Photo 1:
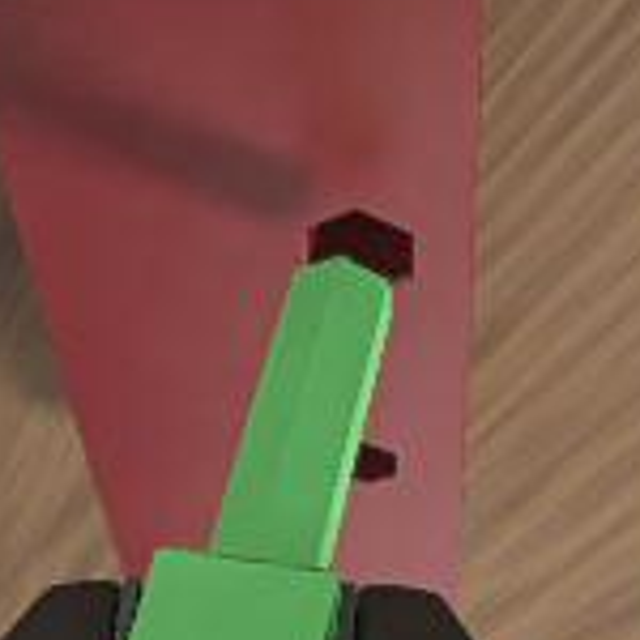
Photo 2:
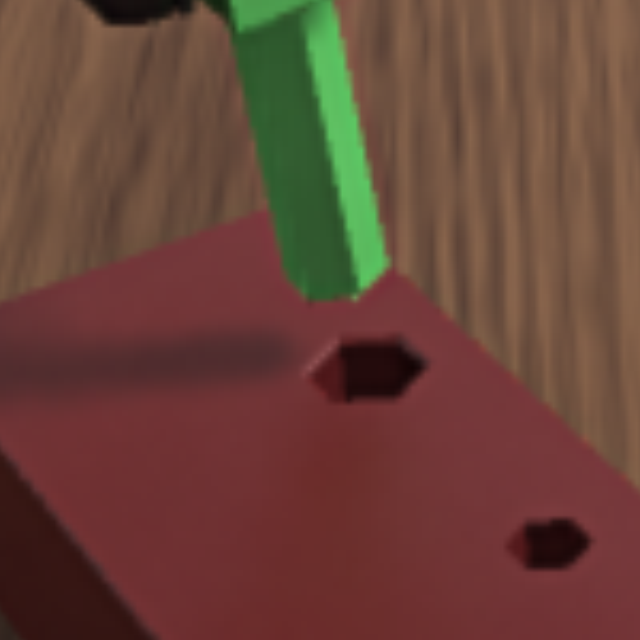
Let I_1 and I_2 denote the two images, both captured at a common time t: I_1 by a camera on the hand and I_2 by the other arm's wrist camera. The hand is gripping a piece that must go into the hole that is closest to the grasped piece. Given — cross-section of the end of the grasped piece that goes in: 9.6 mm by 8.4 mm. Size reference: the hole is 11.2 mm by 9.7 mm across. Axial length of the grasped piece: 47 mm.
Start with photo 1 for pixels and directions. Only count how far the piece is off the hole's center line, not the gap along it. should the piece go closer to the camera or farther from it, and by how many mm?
farther from the camera, 4 mm
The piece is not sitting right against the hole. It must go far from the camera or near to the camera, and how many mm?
Far from the camera, by 4 mm.
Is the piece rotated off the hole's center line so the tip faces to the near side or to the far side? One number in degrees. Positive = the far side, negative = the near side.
-1
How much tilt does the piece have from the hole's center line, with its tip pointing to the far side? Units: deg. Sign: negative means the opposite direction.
-1
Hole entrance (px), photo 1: (357, 255)
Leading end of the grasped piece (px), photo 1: (343, 291)
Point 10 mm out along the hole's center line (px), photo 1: (347, 332)
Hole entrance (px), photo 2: (366, 367)
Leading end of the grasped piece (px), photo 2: (337, 274)
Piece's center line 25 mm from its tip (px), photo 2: (289, 53)
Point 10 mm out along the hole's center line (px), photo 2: (358, 279)
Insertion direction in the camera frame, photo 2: [0.01, 0.89, 0.45]
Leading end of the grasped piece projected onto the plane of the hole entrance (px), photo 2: (344, 350)
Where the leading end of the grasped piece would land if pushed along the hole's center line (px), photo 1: (352, 225)
